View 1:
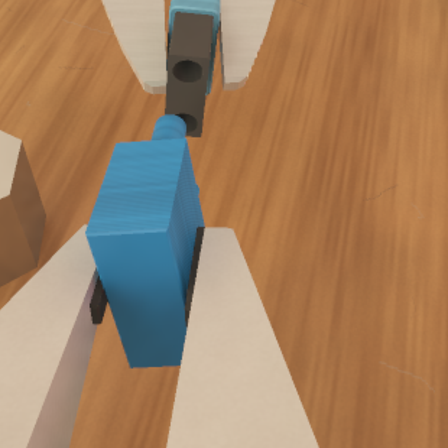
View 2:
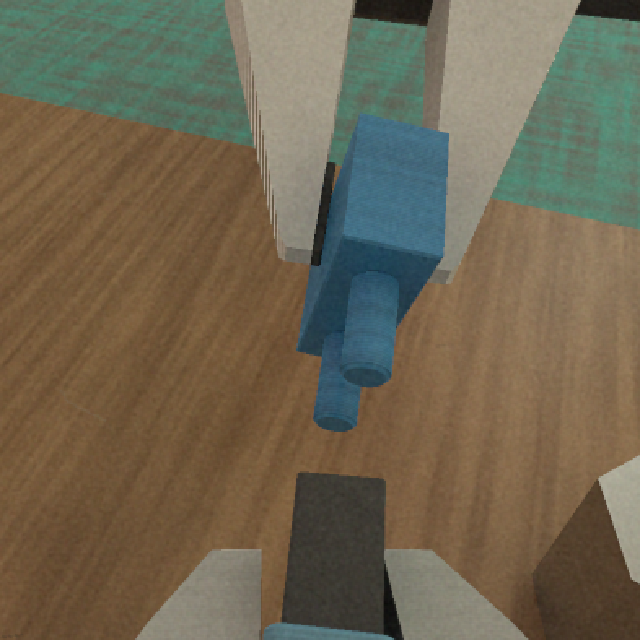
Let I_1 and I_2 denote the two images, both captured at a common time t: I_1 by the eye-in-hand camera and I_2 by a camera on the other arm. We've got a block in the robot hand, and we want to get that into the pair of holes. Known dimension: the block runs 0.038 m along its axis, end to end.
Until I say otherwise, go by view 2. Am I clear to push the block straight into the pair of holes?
Not yet. Tilt the block's tail end 3° left and 10° to the far side, pivoting on its tip. Twist it 14° clockwise, as seen from its tail end. Then guide it straight in.

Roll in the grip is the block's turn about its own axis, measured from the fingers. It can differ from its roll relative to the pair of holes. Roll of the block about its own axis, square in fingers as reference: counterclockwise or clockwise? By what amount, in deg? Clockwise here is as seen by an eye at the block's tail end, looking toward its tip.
7° counterclockwise

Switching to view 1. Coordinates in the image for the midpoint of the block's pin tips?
(178, 157)

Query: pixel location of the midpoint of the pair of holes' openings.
(185, 98)

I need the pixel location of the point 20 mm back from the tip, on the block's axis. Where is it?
(164, 224)

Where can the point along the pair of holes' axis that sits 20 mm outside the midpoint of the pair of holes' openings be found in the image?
(177, 163)

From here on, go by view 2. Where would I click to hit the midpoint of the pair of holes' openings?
(340, 528)

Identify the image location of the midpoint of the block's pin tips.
(348, 403)

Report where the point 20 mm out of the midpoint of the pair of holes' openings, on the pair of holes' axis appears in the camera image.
(348, 393)

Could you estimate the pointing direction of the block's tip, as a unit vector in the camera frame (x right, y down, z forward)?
[-0.17, 0.85, -0.51]

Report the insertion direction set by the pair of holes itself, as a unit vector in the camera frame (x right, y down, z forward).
[-0.13, 0.75, -0.65]

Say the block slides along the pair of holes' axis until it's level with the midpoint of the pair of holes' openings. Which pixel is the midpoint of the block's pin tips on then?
(340, 528)

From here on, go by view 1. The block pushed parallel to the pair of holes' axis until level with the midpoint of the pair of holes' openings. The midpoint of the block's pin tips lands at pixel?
(185, 98)

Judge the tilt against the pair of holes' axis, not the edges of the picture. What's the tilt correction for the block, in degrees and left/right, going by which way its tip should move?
3° left

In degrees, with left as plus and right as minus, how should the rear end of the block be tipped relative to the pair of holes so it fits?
-3°
